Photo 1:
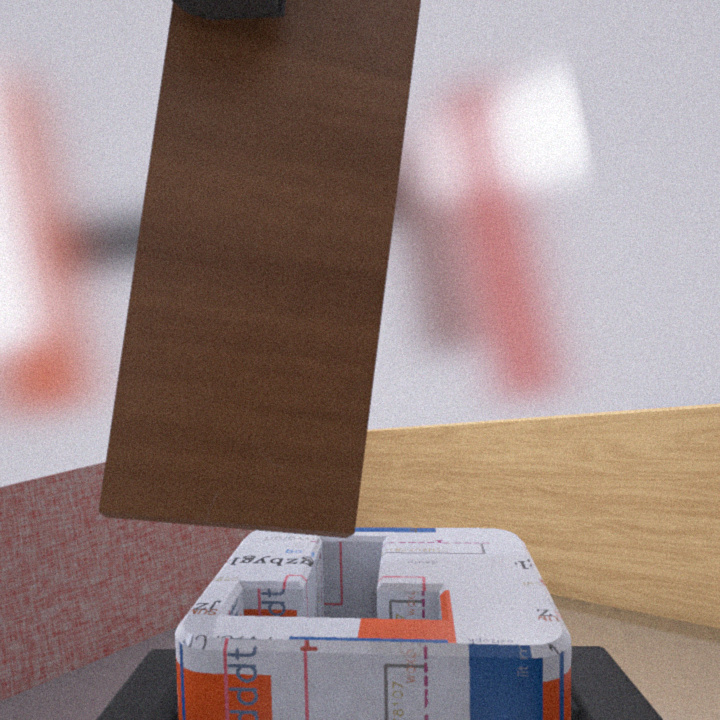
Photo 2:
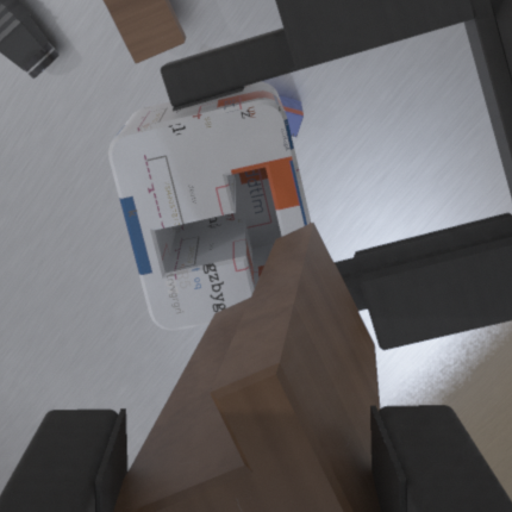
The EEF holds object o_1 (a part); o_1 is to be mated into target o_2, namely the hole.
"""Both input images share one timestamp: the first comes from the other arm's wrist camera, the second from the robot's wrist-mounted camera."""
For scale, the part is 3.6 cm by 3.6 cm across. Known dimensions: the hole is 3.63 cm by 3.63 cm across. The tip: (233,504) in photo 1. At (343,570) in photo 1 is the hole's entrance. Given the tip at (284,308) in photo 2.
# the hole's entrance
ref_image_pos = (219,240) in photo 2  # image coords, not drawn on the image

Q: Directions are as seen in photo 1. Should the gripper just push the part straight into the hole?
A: Not yet. Swing the part's tail end 9° left and 6° toward the camera, pivoting on its tip. Roll it 14° clockwise, as seen from its tail end. Shift the part 19.4 mm right and 11.0 mm away from the camera. Then slide it straight in.
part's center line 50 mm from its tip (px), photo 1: (272,217)
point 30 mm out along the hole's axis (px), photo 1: (339,416)
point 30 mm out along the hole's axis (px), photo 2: (216,280)
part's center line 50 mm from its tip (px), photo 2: (262,387)
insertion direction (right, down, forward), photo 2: [0.03, -0.13, 0.99]
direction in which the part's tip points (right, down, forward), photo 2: [0.18, -0.03, 0.98]
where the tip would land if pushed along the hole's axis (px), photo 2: (280,282)
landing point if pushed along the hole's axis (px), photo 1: (237,603)
